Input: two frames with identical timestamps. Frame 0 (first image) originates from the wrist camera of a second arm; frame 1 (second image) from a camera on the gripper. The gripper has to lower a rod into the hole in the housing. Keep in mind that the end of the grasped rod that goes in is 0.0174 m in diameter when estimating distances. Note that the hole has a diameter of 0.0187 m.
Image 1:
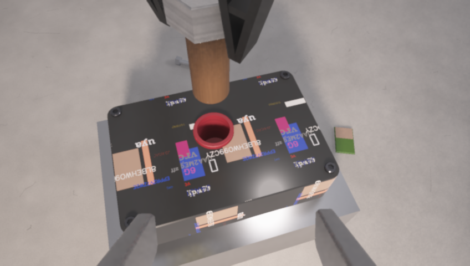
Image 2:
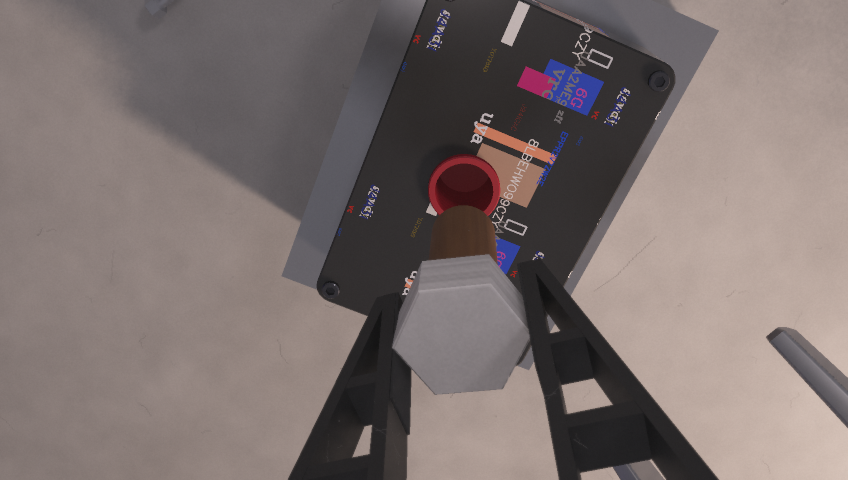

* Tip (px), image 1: (211, 89)
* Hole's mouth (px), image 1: (213, 128)
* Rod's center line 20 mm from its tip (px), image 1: (209, 59)
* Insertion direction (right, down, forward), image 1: [-0.02, 0.52, 0.85]
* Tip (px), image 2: (463, 234)
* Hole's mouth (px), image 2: (464, 191)
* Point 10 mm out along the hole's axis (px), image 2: (463, 202)
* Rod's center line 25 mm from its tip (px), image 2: (462, 275)
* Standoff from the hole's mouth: 35.5 mm
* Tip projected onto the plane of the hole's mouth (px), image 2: (464, 191)
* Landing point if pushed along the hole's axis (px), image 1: (213, 128)
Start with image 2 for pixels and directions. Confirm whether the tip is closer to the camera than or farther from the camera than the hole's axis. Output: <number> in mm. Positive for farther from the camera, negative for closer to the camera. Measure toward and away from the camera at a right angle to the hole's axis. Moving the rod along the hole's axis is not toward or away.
0.0
